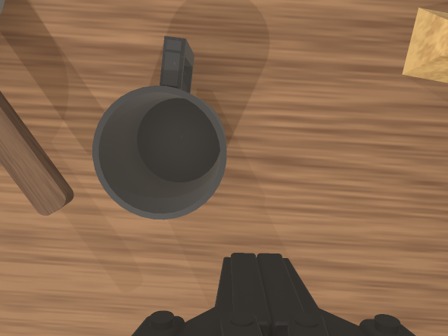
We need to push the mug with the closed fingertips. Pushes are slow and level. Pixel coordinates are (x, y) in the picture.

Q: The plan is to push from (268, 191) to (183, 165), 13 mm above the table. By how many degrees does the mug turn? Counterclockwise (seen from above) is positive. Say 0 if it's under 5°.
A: -51
